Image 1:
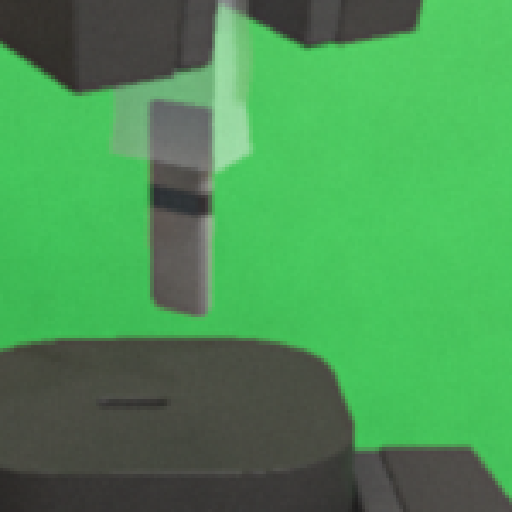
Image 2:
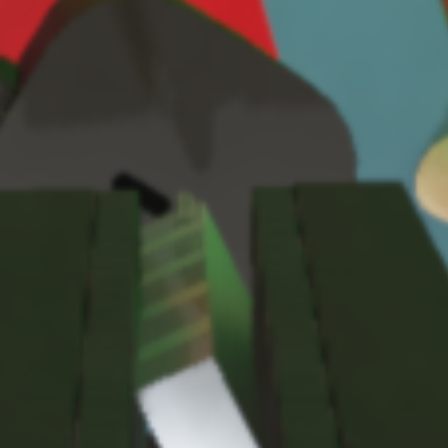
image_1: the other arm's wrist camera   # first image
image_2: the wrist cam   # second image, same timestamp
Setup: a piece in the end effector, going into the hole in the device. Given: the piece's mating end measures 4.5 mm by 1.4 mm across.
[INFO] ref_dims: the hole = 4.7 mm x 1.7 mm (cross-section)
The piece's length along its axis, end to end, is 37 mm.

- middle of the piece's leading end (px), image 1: (180, 309)
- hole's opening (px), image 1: (132, 402)
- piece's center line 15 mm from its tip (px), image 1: (180, 87)
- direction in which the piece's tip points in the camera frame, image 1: [0.01, 0.92, 0.39]
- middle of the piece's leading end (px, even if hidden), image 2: (193, 217)
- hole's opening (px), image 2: (141, 194)
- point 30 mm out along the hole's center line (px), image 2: (168, 286)
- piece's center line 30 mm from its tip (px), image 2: (201, 379)
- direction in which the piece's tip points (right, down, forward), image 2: [0.01, -0.14, 0.99]
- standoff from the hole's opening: 6.0 mm
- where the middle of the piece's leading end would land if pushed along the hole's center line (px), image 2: (186, 202)
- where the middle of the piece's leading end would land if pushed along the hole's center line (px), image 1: (180, 395)
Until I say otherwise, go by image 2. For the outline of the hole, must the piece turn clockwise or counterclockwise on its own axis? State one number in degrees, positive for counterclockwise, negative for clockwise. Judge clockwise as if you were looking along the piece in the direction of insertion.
33
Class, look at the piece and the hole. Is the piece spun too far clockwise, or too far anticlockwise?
clockwise
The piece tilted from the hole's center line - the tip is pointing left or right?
right
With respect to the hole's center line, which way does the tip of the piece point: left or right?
right
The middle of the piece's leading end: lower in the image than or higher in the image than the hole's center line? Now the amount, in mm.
lower, 0.6 mm
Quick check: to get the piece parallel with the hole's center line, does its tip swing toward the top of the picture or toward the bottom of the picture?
down
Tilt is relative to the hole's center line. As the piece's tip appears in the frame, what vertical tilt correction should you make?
Tip tilted down
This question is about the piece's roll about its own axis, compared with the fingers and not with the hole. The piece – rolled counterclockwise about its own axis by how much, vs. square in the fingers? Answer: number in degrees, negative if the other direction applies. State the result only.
24
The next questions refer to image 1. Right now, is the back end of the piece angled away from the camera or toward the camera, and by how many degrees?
Toward the camera, 7 degrees
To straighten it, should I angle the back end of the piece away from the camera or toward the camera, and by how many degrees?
Away from the camera, 7 degrees
